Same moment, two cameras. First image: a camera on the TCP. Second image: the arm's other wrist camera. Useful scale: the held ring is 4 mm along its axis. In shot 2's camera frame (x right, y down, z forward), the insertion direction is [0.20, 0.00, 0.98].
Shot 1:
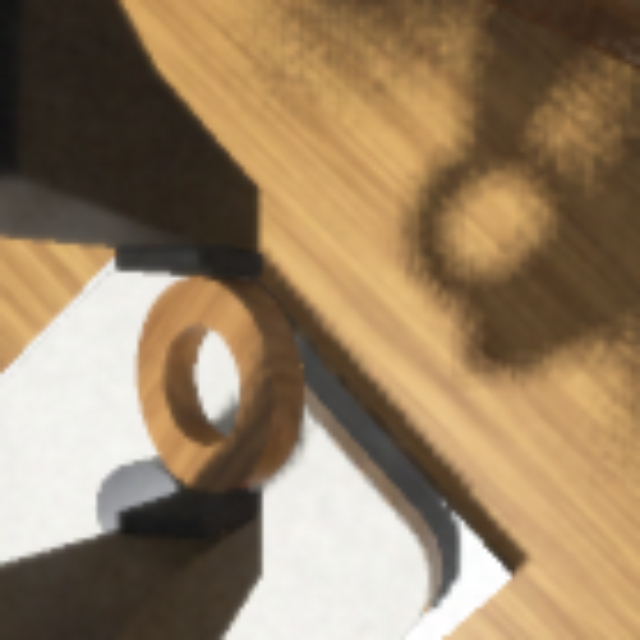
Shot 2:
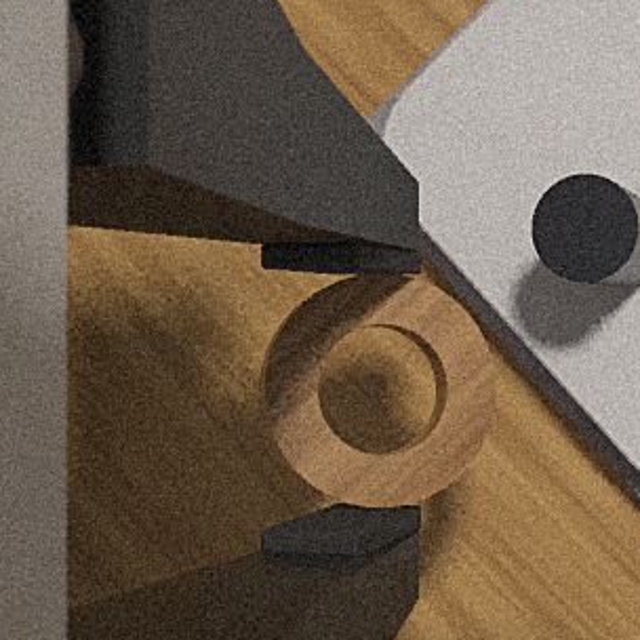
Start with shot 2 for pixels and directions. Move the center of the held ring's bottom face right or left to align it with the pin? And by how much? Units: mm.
17.8 mm right
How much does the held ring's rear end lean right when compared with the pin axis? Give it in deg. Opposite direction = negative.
31
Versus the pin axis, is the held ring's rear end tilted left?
no
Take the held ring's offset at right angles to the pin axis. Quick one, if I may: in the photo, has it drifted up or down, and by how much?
Down, 16.6 mm
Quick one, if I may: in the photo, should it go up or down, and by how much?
Up, 16.6 mm
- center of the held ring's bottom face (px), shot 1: (233, 380)
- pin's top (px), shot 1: (138, 510)
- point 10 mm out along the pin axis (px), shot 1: (104, 522)
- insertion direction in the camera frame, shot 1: [0.21, 0.00, 0.98]
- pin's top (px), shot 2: (584, 228)
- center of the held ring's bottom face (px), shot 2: (373, 390)
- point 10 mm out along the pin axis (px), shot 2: (566, 221)
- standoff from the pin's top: 16.2 mm
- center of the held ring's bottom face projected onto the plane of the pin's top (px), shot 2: (423, 383)
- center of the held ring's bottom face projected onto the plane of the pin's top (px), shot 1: (279, 374)
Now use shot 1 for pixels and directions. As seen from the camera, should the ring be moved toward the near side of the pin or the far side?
far
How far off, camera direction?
21.6 mm too close to the camera.
